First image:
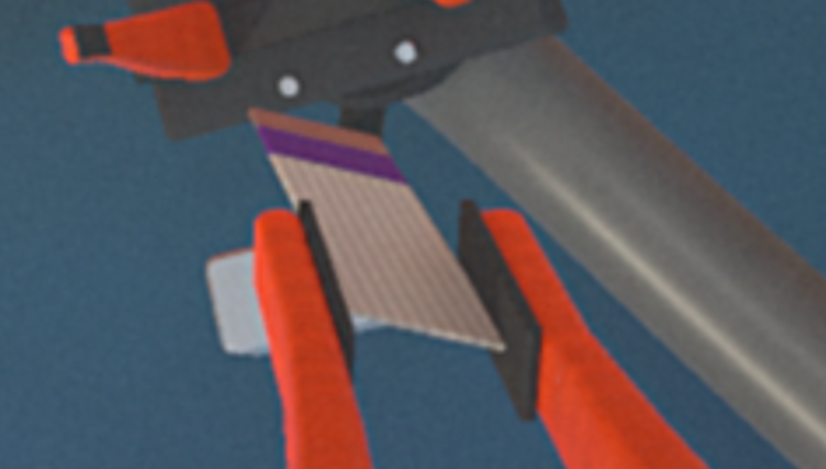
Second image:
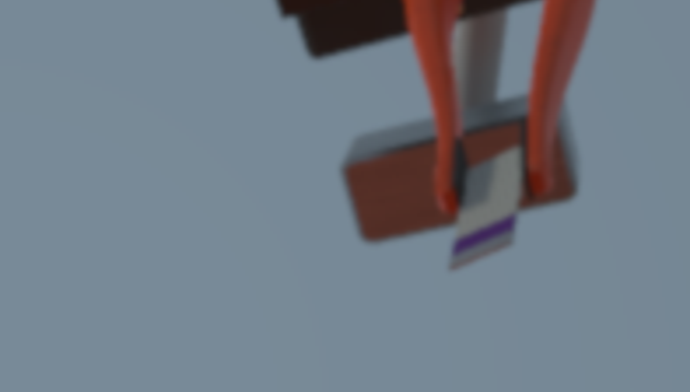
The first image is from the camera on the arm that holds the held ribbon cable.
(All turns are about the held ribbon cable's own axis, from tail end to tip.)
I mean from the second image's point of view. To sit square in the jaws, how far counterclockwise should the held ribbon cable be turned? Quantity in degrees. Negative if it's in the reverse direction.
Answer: -15
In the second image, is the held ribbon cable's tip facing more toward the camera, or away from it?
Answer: toward
